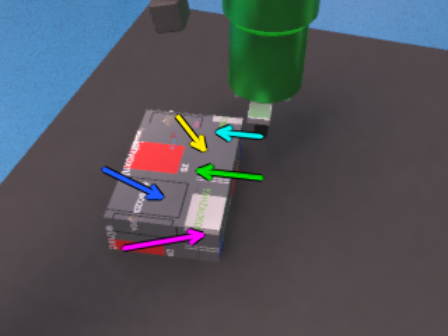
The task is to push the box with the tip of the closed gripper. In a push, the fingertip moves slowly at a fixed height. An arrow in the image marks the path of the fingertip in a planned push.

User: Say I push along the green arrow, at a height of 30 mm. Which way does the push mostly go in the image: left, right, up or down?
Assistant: left

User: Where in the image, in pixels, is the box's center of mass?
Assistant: [180, 179]

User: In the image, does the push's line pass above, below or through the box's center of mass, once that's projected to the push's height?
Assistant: Through it

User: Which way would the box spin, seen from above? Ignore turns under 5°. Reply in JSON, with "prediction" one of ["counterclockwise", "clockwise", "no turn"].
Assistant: {"prediction": "no turn"}
